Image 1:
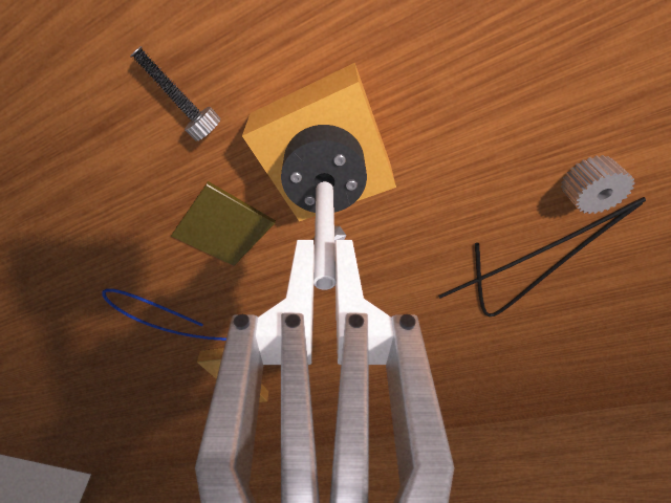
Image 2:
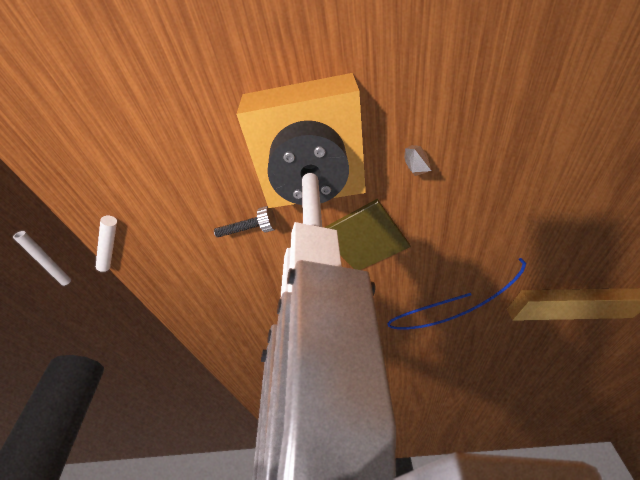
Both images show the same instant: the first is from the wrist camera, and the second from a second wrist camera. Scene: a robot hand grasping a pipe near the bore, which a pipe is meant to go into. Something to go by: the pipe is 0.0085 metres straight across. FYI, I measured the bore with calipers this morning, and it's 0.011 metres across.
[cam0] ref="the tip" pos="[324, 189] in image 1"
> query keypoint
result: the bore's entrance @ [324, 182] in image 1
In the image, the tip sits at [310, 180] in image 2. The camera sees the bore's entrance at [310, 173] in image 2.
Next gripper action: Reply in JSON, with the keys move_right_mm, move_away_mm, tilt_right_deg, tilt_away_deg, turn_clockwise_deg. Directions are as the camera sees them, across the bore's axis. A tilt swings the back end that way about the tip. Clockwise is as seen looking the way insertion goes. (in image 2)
{"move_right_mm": 0.4, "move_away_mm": 0.3, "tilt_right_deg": 0, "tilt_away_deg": 0, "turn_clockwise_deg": 0}
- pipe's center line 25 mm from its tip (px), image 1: [324, 221]
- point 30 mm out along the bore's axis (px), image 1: [324, 220]
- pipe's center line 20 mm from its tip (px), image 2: [311, 203]
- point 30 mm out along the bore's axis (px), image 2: [312, 208]
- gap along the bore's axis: 6.6 mm
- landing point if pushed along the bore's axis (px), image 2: [309, 173]
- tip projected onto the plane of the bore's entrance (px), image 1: [324, 181]
